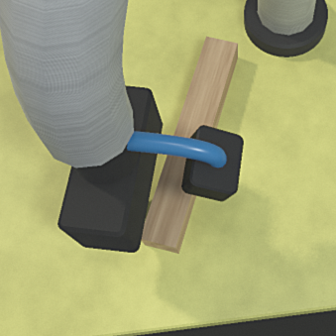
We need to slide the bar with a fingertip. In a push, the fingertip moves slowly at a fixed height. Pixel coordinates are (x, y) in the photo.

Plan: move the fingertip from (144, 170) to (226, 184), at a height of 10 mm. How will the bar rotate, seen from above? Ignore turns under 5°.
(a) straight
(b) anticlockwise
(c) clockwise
b
